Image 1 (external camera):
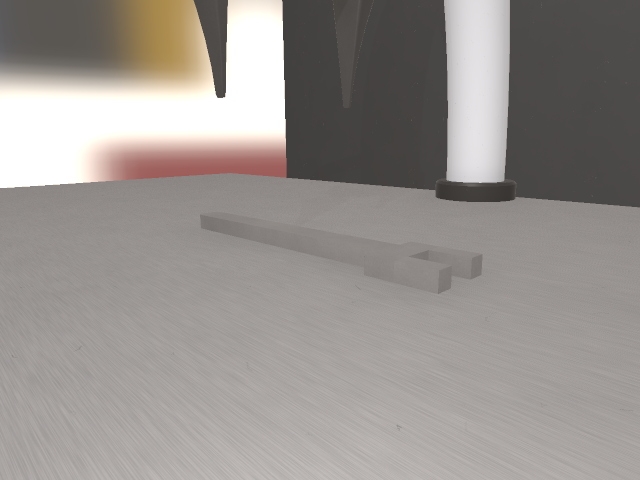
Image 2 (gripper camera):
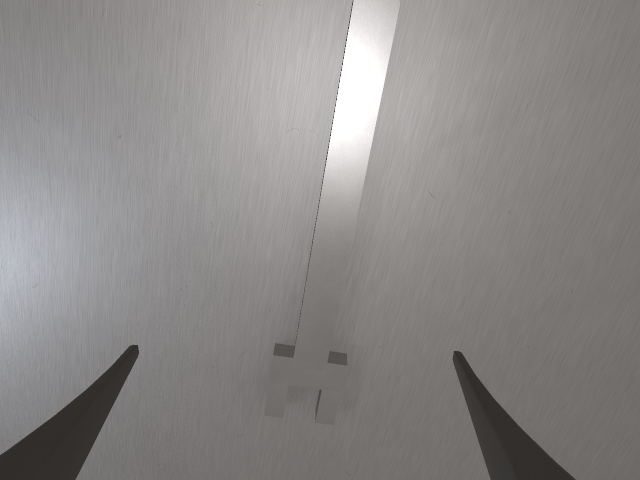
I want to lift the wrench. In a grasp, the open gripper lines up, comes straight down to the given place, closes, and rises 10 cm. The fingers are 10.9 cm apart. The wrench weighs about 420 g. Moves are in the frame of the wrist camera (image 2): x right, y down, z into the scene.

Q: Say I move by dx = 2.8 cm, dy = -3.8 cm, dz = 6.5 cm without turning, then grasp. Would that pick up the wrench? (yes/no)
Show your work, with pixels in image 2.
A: Open fingertips: [247, 240] and [473, 244]
Their height above the table: 1.5 cm
Way in: clear.
Between the pads: nothing. They close 0.4 cm short of it.
Answer: no

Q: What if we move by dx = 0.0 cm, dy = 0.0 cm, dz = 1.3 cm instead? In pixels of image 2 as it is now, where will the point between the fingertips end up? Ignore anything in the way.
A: [297, 344]

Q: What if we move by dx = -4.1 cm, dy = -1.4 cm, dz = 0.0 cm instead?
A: [176, 310]

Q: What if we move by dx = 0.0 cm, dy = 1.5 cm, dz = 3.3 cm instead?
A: [299, 369]

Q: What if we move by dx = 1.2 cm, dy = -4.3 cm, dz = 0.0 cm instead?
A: [330, 227]

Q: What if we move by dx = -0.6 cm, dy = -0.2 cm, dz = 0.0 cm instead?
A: [276, 346]

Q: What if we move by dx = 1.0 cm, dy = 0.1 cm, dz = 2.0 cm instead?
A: [323, 343]
